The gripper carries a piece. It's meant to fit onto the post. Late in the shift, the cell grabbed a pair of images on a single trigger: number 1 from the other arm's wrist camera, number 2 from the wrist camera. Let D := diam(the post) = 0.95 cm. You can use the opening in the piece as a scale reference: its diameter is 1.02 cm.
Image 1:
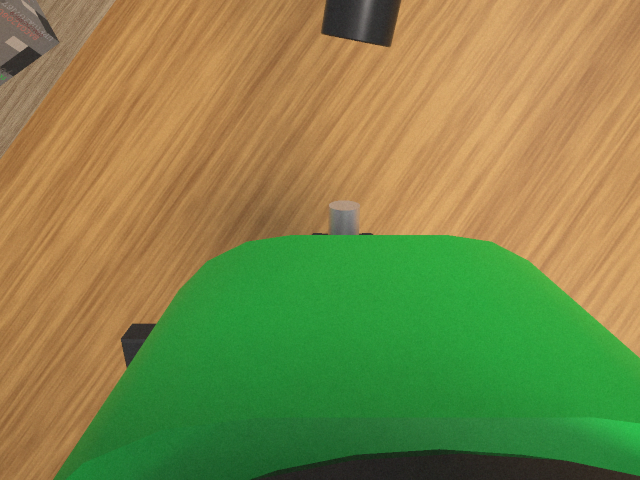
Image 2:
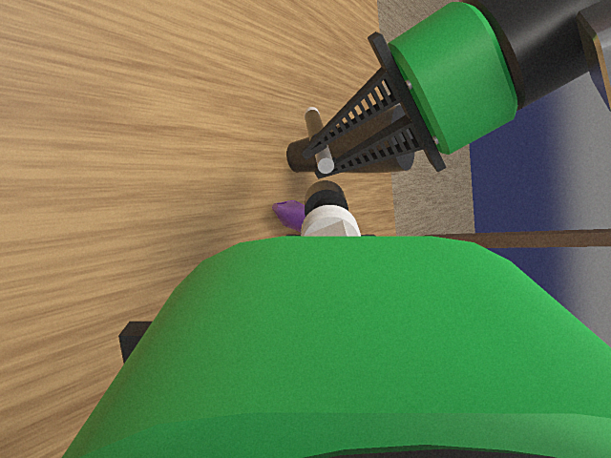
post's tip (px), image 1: (344, 205)
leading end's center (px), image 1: (355, 40)
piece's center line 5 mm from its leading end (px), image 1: (359, 20)
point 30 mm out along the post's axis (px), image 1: (346, 101)
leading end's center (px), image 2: (324, 199)
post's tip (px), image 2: (326, 165)
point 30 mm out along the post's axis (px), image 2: (331, 186)
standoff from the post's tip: 45 mm
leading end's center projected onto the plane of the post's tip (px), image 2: (317, 166)
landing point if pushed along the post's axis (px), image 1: (351, 200)
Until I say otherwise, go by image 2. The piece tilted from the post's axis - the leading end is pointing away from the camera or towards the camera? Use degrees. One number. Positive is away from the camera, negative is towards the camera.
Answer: +11
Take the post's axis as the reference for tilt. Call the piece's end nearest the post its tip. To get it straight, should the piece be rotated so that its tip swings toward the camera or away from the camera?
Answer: Toward the camera
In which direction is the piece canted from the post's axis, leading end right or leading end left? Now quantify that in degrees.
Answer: 1° right
